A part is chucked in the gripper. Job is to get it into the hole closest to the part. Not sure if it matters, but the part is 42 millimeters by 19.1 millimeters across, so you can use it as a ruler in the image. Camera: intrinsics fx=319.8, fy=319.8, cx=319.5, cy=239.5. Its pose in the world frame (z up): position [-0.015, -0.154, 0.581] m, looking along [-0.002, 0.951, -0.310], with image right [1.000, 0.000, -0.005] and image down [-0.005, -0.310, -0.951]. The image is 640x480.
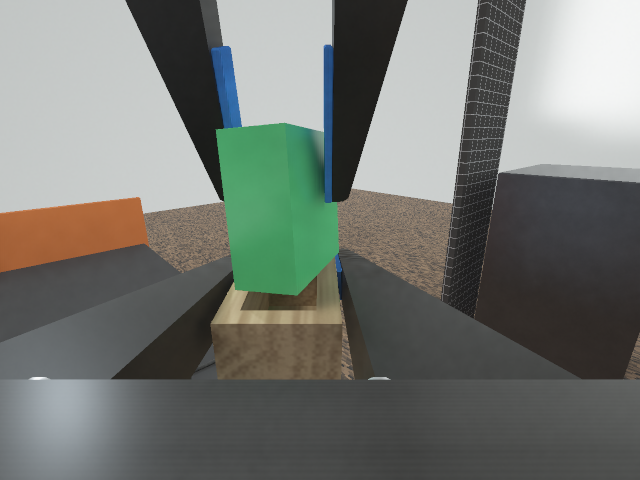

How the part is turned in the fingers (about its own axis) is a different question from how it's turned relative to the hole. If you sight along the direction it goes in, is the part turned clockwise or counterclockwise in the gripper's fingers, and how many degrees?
Clockwise, 18 degrees
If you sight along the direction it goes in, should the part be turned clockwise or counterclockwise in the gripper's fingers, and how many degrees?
Counterclockwise, 18 degrees
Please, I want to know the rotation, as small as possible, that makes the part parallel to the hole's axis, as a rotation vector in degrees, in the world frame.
[6, 3, 0]
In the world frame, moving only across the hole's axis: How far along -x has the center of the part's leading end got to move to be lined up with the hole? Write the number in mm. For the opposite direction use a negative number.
3.0
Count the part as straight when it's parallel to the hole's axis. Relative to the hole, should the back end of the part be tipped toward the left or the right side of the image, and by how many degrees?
Toward the right side, 2 degrees
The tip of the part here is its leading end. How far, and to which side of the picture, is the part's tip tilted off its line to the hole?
2° to the right
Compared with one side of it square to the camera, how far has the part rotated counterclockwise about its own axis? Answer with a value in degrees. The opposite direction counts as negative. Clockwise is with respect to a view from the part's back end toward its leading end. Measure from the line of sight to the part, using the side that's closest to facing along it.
-24
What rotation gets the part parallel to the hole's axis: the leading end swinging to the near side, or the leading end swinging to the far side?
Far side
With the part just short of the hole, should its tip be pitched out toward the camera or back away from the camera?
Back away from the camera
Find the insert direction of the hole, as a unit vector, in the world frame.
[-0.01, 0.03, -1.00]
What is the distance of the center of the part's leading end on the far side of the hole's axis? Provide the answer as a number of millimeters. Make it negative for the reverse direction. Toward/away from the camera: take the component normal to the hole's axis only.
-0.4
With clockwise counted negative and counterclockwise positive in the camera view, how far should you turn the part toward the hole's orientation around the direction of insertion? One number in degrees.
+18°
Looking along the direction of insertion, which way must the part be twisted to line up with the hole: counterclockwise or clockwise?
counterclockwise
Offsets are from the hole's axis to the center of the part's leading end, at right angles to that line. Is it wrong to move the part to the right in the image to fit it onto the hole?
Yes
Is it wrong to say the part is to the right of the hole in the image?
No
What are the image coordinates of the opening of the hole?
[286, 275]
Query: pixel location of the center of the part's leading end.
[294, 268]
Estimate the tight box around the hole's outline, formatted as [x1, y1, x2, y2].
[239, 251, 317, 310]
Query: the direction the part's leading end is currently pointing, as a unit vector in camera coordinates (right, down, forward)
[0.05, 0.97, 0.23]
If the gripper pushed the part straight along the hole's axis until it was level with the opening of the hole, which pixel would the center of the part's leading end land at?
[295, 275]
